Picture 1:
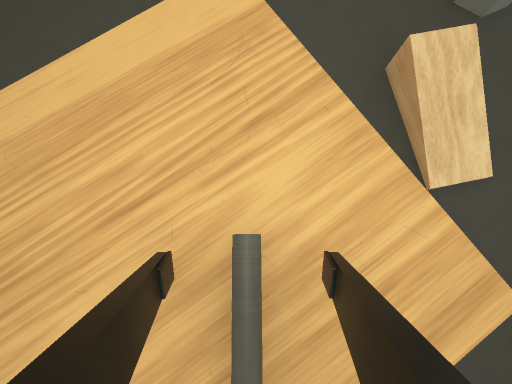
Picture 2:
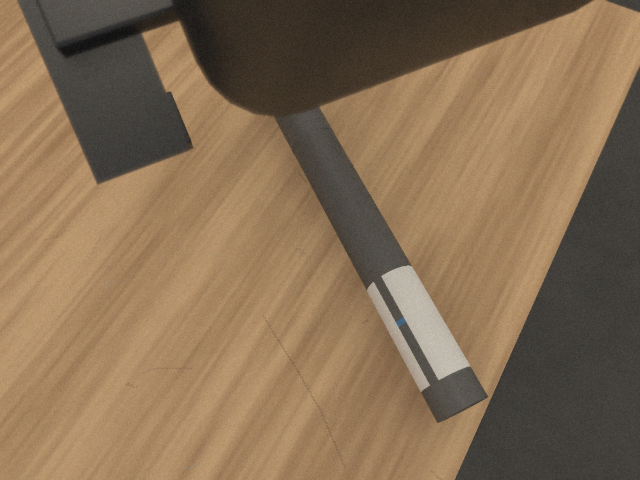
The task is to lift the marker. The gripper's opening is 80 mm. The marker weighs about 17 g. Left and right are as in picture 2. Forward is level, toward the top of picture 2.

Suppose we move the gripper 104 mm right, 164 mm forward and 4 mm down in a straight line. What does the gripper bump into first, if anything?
The marker
